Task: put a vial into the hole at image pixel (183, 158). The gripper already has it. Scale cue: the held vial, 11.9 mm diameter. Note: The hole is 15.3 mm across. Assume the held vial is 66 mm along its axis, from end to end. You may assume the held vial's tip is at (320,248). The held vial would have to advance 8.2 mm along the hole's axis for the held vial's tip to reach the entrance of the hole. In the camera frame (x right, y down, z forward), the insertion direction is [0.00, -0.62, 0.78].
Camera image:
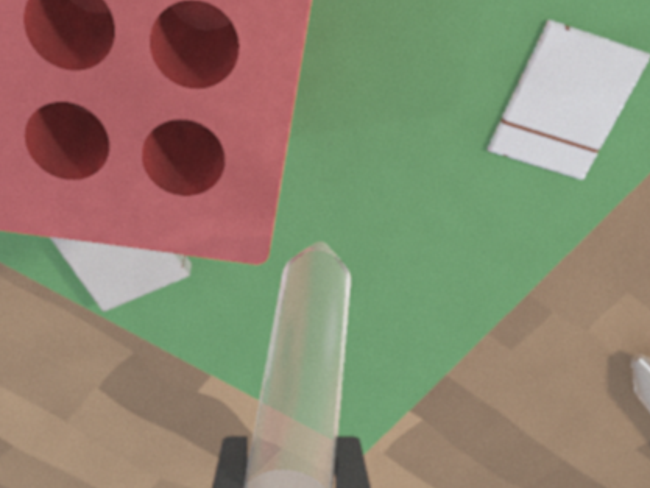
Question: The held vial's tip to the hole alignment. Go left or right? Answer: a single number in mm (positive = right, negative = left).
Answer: -26

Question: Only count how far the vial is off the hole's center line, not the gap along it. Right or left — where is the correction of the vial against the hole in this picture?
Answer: Left

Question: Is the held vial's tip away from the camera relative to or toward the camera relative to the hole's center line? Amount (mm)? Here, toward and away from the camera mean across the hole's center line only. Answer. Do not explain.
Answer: 12 mm away

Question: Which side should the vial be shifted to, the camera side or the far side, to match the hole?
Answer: The camera side, 12 mm.

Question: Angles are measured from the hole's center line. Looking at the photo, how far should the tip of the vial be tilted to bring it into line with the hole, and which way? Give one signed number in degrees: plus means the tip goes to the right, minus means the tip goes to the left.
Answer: -5°
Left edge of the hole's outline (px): (141,155)
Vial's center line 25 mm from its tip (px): (310,326)
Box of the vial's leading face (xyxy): [312, 241, 328, 255]
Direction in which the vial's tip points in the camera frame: [0.09, -0.62, 0.78]
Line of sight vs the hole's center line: 26°
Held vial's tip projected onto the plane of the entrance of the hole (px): (319,226)
